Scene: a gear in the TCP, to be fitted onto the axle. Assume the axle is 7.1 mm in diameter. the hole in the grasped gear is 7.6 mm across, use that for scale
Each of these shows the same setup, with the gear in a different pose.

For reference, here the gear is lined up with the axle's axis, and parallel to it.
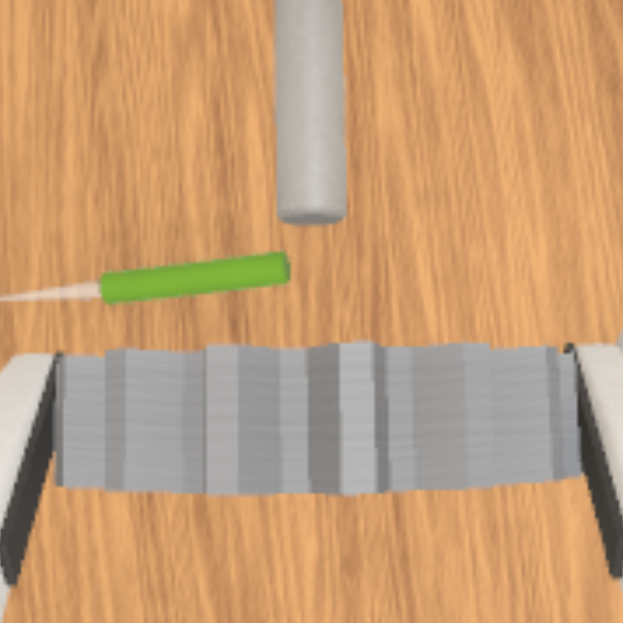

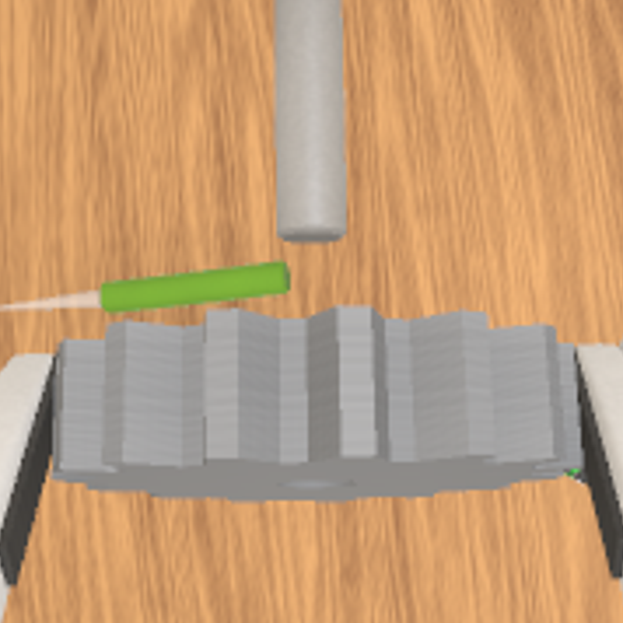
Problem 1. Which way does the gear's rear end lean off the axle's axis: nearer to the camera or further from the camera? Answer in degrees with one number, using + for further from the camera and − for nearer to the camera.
-6

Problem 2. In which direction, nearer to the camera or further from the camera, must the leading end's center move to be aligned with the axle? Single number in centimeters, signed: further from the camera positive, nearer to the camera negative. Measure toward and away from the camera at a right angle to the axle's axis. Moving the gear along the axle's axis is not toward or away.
0.02

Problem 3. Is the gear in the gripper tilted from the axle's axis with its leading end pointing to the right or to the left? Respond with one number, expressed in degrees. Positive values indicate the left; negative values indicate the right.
0
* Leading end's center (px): (313, 364)
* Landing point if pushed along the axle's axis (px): (311, 237)

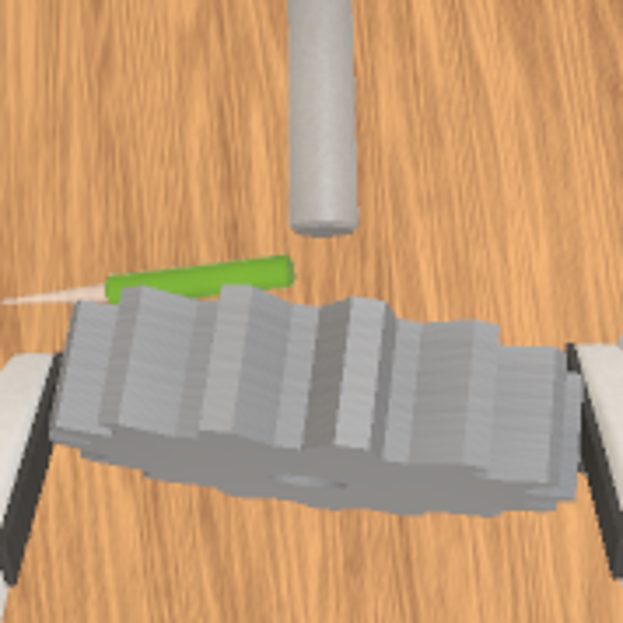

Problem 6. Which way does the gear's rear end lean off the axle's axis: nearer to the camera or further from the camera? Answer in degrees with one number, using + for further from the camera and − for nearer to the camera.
-8

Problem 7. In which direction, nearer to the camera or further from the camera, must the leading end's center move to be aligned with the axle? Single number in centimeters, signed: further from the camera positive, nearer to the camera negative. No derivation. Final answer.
0.43

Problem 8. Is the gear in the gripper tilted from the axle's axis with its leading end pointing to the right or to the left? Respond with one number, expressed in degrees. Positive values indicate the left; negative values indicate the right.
-8
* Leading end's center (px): (323, 363)
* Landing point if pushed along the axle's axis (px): (320, 224)

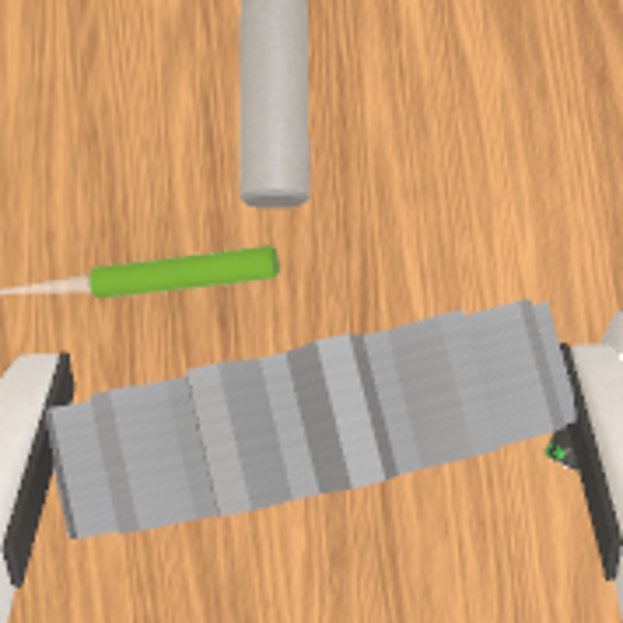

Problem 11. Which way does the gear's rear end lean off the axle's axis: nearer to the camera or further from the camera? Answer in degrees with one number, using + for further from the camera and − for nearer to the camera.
0

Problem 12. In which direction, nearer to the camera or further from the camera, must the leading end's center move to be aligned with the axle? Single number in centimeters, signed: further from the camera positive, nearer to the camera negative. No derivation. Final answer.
0.07

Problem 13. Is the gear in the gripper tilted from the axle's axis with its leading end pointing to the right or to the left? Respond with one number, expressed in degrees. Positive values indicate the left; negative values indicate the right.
12
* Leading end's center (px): (296, 368)
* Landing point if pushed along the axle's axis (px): (294, 200)

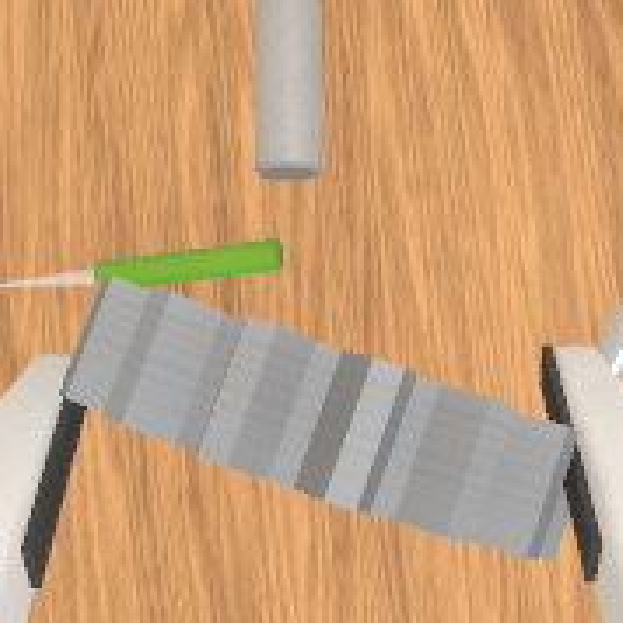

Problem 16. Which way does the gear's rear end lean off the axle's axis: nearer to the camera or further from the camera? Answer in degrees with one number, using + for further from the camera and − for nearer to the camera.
1

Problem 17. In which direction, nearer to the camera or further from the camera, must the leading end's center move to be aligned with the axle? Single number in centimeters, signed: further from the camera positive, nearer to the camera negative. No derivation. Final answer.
0.32

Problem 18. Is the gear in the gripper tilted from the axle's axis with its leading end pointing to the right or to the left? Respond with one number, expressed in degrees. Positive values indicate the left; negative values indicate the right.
-20
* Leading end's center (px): (343, 367)
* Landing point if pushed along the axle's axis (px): (339, 165)

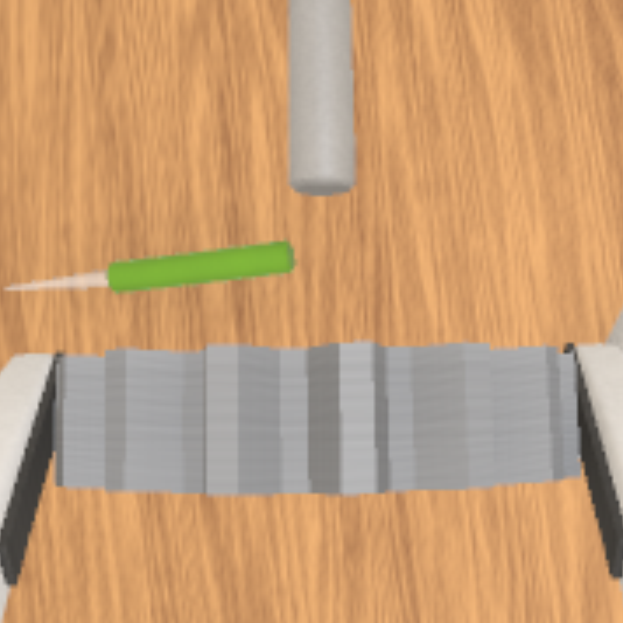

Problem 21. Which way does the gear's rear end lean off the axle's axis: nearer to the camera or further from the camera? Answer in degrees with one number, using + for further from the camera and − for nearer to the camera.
0

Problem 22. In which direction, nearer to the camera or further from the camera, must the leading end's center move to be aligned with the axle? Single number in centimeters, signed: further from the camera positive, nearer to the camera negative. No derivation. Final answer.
0.77

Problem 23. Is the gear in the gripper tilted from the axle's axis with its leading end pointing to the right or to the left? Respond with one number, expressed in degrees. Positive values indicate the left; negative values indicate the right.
0
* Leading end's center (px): (314, 367)
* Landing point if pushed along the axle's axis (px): (311, 172)

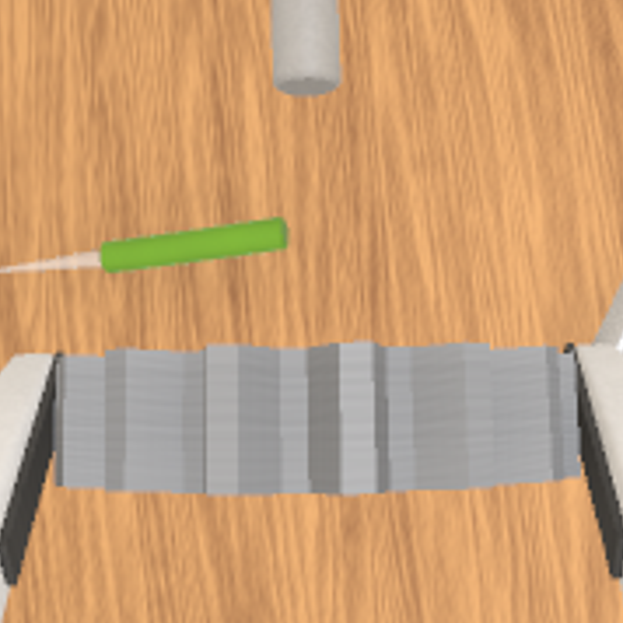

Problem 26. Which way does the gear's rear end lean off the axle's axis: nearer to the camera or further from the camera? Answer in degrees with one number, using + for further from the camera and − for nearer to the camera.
1

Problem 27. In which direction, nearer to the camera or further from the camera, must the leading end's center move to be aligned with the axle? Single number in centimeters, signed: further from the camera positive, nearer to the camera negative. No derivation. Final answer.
-0.01

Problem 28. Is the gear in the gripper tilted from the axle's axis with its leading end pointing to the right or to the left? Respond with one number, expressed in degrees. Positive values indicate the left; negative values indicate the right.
-1
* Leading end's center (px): (314, 367)
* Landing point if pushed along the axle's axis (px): (306, 87)

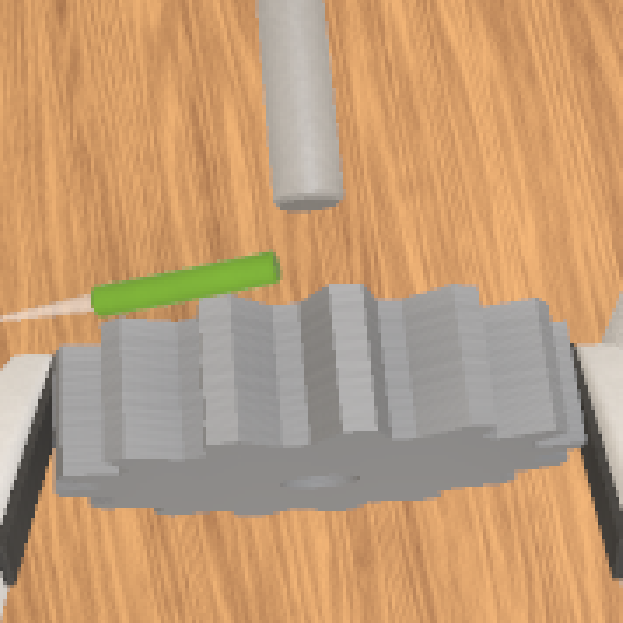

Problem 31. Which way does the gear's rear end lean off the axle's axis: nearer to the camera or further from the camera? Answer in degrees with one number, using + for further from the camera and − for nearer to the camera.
-9

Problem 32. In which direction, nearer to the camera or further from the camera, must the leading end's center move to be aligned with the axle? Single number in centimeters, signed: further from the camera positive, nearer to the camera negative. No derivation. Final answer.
-0.12

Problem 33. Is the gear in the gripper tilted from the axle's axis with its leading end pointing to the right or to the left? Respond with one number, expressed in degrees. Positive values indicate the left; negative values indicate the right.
0
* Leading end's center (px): (310, 362)
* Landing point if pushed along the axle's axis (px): (295, 208)
